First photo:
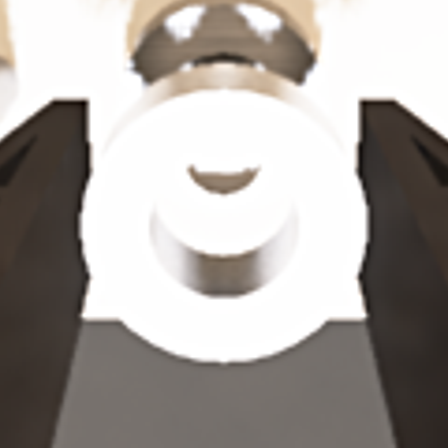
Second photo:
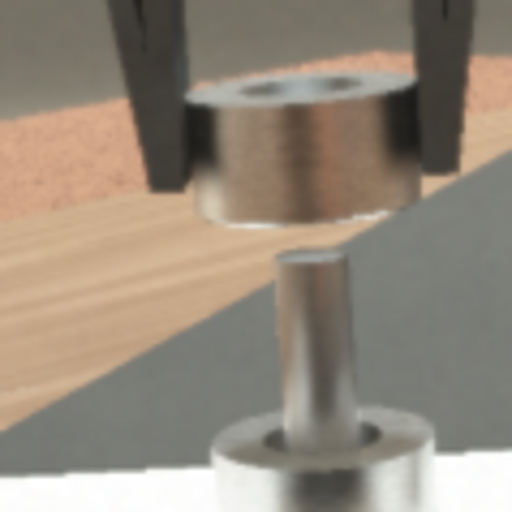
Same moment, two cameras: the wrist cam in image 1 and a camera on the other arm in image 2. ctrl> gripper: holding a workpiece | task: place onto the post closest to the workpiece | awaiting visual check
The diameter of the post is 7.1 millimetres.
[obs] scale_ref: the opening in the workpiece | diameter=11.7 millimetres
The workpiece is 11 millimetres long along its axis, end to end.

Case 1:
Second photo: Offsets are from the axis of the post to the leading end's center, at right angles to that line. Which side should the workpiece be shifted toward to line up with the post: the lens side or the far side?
the lens side
